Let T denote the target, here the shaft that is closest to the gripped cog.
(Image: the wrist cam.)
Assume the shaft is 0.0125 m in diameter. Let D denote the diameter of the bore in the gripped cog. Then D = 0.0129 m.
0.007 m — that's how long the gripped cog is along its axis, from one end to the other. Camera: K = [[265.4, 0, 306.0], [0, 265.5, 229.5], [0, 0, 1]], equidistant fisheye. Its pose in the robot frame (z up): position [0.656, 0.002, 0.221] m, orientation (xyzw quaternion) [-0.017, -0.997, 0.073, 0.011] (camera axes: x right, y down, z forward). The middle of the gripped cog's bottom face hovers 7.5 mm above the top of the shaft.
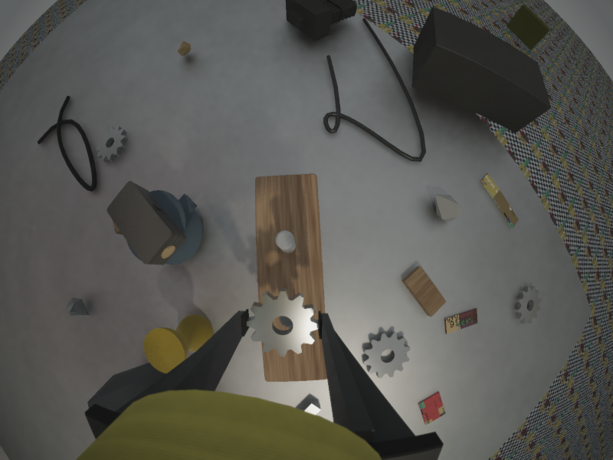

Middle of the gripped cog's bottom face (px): (283, 321)
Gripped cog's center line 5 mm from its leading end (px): (282, 324)
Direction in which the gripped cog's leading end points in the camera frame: [-0.03, -0.05, 1.00]
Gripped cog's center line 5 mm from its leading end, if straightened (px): (282, 322)
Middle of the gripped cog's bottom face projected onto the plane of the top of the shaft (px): (283, 319)

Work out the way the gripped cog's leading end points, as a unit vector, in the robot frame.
[0.01, -0.19, -0.98]

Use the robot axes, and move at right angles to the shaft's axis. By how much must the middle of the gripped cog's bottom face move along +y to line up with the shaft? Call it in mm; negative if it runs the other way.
-0.2

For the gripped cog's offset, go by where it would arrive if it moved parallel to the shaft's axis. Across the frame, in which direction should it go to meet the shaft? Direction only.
right

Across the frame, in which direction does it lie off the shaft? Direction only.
left

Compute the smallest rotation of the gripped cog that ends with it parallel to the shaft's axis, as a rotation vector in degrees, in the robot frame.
[11, 0, 0]

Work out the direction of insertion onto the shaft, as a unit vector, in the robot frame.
[0.00, 0.00, -1.00]

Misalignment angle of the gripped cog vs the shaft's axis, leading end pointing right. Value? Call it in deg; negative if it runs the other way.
-1

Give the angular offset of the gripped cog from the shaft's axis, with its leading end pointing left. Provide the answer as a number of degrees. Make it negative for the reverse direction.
+1
